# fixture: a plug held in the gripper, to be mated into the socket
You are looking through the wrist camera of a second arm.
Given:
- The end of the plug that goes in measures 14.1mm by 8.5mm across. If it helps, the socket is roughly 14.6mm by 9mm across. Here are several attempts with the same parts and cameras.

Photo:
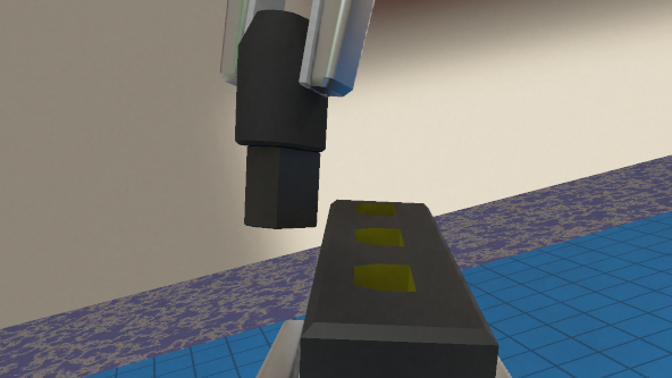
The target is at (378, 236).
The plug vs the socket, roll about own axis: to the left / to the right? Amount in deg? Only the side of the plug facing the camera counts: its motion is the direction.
left, 27°

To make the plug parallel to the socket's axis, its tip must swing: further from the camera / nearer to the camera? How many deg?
further, 9°

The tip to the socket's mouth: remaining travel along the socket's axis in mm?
1.2 mm

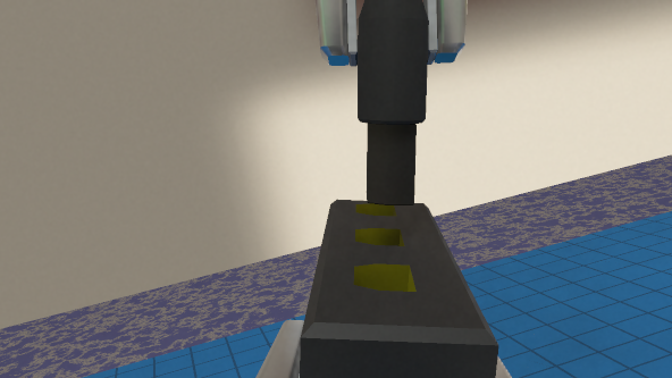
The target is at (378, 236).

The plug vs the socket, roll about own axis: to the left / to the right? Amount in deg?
0°

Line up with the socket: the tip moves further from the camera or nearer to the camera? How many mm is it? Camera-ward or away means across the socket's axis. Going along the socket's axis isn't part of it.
nearer, 1.7 mm

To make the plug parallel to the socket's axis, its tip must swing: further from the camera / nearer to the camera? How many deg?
0°

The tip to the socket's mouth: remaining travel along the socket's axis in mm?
7.0 mm

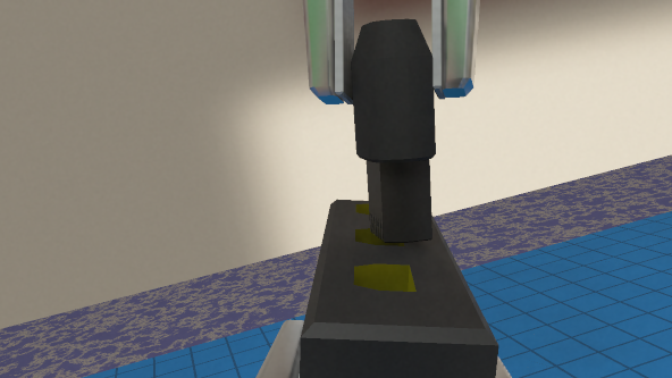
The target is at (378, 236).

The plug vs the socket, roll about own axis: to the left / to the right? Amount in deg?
right, 13°

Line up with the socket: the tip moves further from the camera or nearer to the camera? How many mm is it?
further, 1.6 mm

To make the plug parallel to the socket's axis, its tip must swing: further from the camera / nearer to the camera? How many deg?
further, 1°

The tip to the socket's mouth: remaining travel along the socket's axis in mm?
0.7 mm

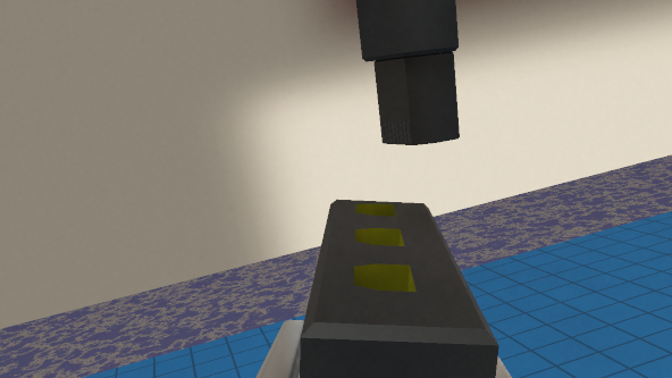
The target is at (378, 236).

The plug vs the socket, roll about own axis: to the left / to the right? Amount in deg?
right, 30°

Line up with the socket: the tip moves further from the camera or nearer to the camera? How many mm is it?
further, 2.5 mm

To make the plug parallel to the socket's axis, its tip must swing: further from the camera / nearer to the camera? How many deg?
nearer, 1°

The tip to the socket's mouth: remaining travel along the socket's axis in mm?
18.3 mm

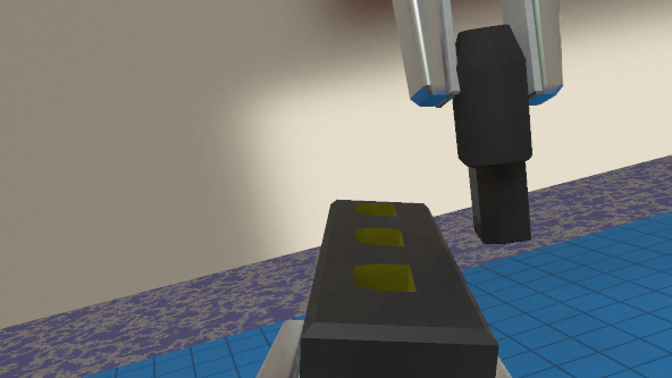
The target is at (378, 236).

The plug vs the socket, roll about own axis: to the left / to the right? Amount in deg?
0°

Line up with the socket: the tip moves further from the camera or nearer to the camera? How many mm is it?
nearer, 3.3 mm

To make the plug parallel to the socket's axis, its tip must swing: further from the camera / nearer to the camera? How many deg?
nearer, 2°

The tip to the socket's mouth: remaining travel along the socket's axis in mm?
1.2 mm

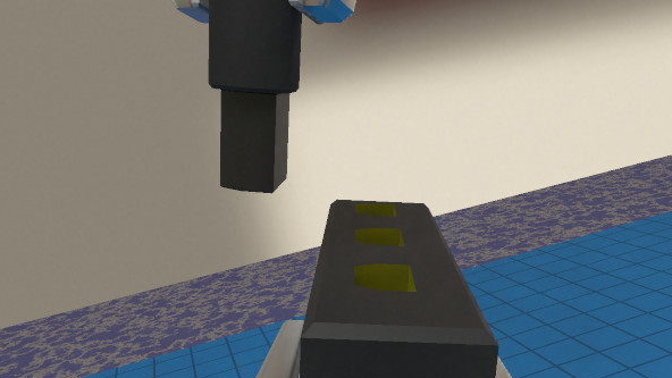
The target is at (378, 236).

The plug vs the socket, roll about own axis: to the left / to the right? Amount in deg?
left, 2°

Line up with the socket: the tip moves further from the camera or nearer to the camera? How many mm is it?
further, 17.7 mm

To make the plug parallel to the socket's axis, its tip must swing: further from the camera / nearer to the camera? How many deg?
nearer, 1°

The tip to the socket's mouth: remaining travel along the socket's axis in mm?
11.8 mm

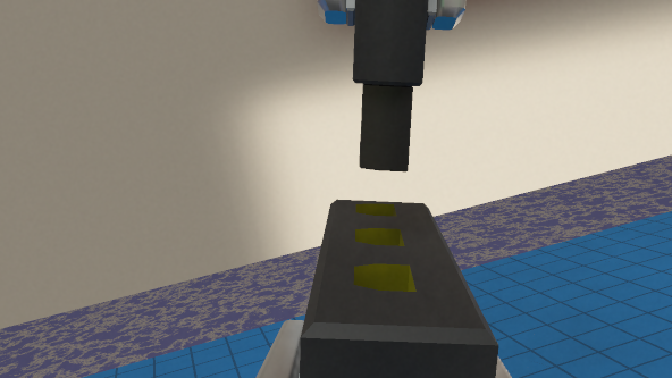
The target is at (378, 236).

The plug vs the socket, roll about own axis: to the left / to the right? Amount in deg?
0°

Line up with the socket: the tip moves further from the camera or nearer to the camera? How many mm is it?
0.0 mm

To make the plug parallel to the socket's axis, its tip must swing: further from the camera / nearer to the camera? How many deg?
0°

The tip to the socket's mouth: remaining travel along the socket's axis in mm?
13.3 mm

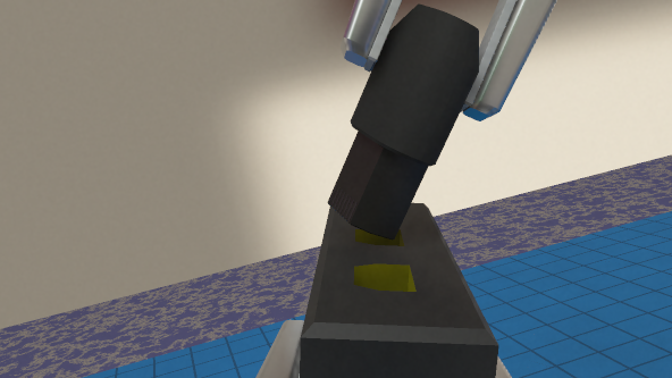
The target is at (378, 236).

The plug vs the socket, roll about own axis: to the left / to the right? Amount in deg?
right, 28°

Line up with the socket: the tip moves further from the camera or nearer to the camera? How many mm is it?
further, 5.7 mm

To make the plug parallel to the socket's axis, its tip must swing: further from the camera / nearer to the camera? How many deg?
nearer, 1°

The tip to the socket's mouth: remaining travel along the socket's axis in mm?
4.2 mm
